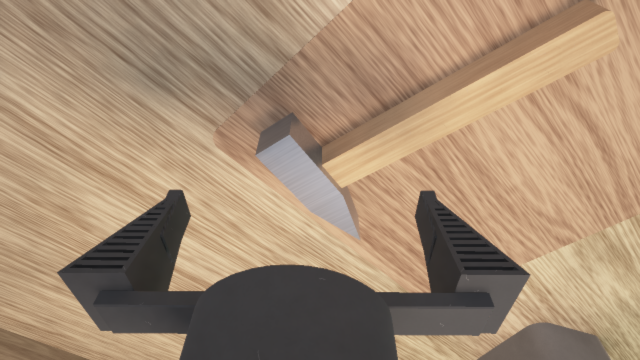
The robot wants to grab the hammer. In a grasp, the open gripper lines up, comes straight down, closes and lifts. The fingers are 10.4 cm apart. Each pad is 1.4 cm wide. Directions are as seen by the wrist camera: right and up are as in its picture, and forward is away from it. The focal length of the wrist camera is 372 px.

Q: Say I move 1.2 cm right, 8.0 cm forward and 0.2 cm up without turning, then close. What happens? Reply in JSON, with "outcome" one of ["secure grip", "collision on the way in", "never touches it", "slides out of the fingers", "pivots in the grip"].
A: {"outcome": "secure grip"}

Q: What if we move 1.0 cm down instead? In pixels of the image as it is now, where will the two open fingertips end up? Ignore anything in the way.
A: (187, 225) and (417, 226)

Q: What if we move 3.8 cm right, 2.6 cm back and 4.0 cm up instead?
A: (261, 104) and (533, 104)

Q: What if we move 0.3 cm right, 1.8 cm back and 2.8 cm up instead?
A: (179, 136) and (436, 136)

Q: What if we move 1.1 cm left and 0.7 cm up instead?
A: (163, 188) and (392, 189)

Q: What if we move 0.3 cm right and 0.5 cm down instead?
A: (194, 213) and (423, 214)

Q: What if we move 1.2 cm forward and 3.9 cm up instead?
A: (196, 122) and (410, 122)

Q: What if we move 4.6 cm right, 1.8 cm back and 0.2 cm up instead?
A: (285, 200) and (543, 200)
